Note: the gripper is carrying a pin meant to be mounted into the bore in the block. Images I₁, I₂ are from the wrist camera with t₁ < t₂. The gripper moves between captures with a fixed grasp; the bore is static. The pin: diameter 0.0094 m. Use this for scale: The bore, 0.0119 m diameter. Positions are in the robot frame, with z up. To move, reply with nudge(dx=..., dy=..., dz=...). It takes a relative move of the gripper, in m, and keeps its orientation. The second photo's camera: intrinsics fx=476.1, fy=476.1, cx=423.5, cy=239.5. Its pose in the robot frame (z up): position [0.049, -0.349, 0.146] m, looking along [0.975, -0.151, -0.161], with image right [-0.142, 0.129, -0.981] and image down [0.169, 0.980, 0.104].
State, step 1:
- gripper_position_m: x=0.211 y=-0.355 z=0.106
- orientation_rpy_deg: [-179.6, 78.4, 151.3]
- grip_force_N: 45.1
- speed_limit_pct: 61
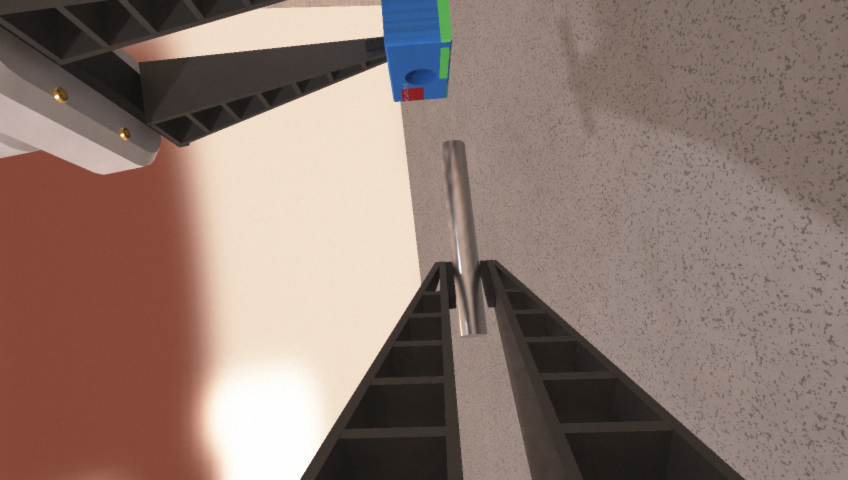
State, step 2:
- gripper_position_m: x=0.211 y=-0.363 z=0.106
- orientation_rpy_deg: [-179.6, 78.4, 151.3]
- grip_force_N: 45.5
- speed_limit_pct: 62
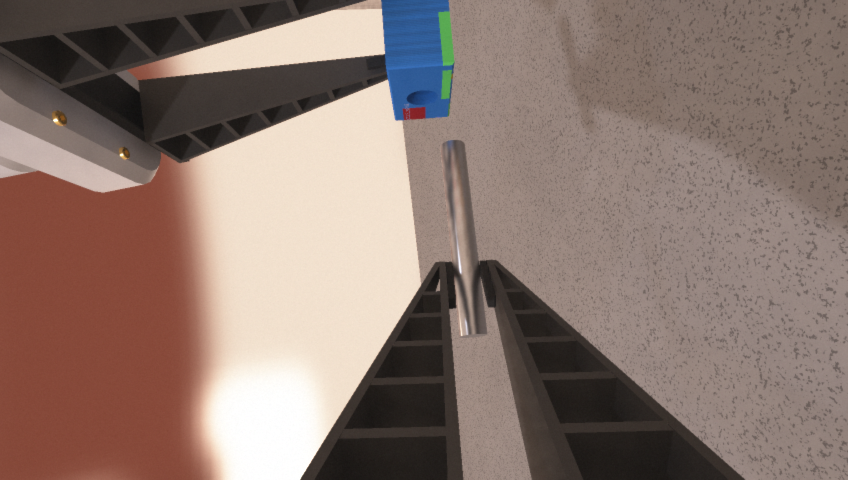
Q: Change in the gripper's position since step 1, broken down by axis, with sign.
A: x=0.000 y=-0.008 z=0.000
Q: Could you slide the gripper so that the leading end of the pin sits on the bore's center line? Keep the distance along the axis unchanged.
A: nudge(dx=-0.004, dy=-0.001, dz=0.011)
